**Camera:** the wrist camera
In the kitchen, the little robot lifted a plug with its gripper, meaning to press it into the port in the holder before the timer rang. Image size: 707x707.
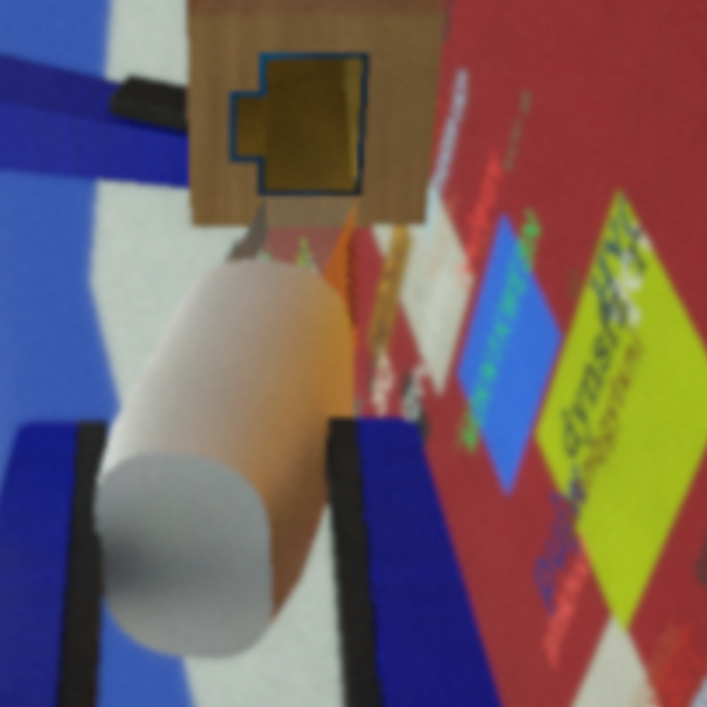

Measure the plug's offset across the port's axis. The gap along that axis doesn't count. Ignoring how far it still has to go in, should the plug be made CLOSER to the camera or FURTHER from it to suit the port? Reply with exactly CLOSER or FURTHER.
CLOSER

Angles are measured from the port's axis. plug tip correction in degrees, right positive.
-12.7

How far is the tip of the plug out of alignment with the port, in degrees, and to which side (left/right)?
12.7 degrees, right

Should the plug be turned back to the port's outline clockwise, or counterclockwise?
clockwise

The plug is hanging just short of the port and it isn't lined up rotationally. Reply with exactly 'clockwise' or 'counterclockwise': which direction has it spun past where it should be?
counterclockwise

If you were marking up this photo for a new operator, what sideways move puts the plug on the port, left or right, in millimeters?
Right, 1 mm

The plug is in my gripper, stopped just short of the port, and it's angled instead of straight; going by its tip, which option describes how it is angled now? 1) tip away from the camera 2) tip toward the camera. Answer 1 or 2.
1
